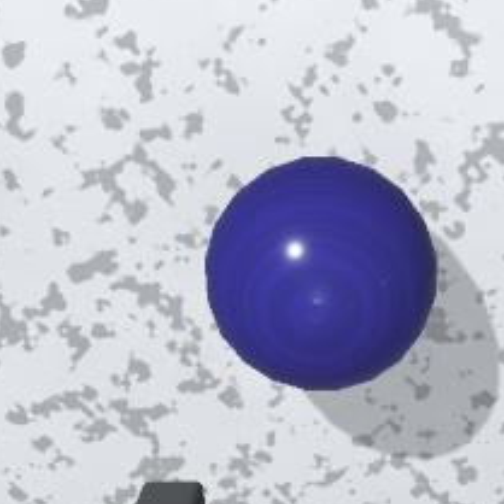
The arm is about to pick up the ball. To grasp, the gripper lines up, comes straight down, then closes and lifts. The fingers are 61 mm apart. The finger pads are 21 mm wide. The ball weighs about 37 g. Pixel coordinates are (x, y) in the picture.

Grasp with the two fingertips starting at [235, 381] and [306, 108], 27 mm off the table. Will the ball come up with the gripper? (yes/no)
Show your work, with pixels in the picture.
Way in: clear.
The fingers overlap it by 22 mm from their tips.
Width at the pads: 47 mm
Once gripped, the pads press on it about 10° from head-on.
Weight: about 37 g
Center of mass: [321, 275], 12 mm horizontally from the middle of where it's gripped
The pads can hold that.
Answer: yes
